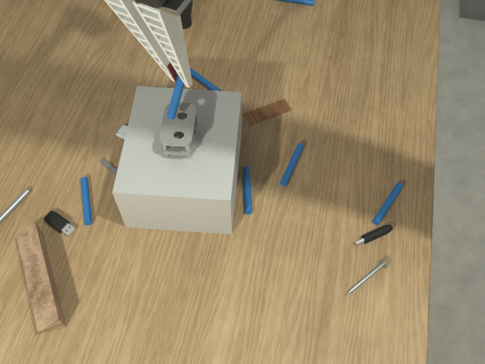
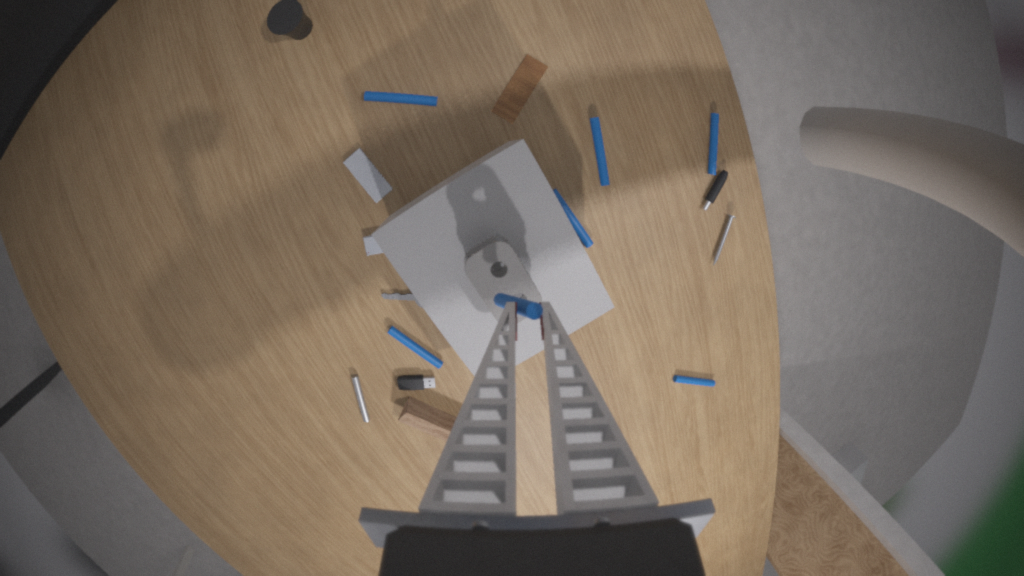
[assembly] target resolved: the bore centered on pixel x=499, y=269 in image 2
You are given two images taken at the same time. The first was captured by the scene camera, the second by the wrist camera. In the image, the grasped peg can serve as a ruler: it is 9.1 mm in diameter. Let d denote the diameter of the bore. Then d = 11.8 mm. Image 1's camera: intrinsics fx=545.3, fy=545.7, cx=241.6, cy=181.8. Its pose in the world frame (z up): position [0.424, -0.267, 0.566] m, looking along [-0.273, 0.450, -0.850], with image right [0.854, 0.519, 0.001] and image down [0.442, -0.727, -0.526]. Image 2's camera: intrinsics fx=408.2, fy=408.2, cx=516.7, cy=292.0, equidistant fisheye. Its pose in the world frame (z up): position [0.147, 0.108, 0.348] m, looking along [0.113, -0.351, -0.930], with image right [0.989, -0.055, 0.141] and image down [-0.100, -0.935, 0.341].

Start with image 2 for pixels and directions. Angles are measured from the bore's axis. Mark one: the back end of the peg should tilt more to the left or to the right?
left
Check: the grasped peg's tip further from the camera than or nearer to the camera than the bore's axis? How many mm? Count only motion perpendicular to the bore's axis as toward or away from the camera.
further, 15 mm
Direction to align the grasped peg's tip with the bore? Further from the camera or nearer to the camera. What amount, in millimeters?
nearer, 15 mm
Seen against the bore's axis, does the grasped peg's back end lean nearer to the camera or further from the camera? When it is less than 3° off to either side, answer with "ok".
nearer
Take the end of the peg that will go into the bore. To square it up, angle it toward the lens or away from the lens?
Toward the lens
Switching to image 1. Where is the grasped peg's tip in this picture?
(171, 116)
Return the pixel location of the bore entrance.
(182, 115)
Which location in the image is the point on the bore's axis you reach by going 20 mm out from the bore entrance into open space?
(180, 103)
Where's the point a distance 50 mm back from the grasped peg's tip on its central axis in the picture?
(180, 82)
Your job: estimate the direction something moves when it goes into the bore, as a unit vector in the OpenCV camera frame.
[0.00, 0.53, 0.85]
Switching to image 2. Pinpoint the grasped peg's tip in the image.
(500, 299)
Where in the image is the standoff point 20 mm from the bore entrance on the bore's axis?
(502, 278)
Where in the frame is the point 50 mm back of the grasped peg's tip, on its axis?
(525, 307)
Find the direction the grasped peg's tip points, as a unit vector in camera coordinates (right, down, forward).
[-0.31, -0.07, 0.95]
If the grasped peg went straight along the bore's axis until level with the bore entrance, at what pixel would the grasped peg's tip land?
(498, 292)
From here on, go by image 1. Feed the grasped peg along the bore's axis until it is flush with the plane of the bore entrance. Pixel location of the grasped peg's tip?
(172, 124)
